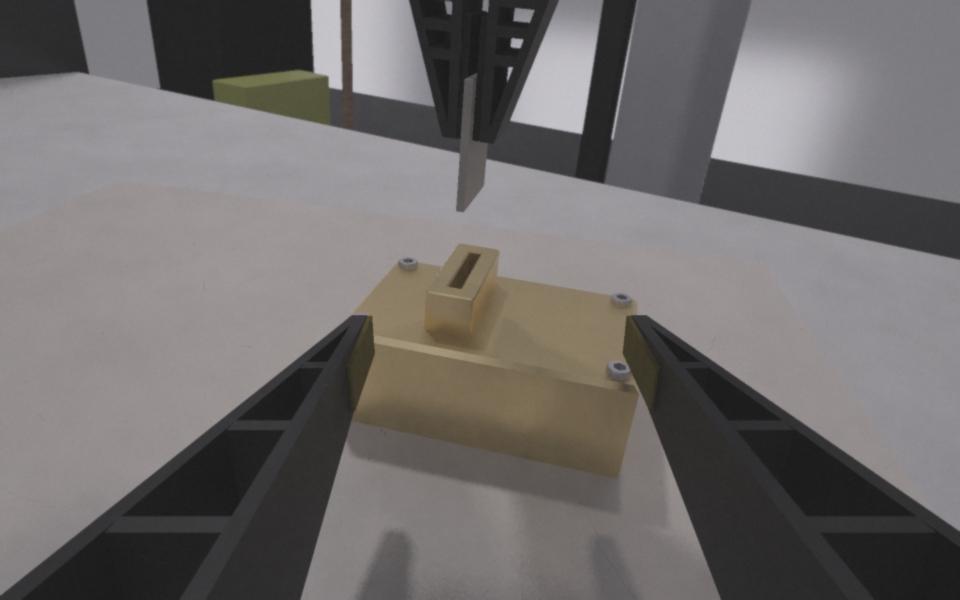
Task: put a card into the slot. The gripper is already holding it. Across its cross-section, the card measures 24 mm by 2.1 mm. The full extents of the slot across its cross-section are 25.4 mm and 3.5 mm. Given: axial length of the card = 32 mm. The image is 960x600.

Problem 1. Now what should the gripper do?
It's lined up and straight, so slide it straight in.
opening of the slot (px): [465, 268]
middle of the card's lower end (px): [470, 198]
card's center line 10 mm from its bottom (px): [473, 161]
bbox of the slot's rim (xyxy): [448, 251, 481, 288]
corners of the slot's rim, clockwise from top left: [470, 251], [481, 252], [460, 288], [448, 286]
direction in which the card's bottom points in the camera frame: [-0.08, 0.88, 0.47]
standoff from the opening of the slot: 21 mm
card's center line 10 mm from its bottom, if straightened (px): [473, 161]
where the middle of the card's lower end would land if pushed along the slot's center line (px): [465, 268]
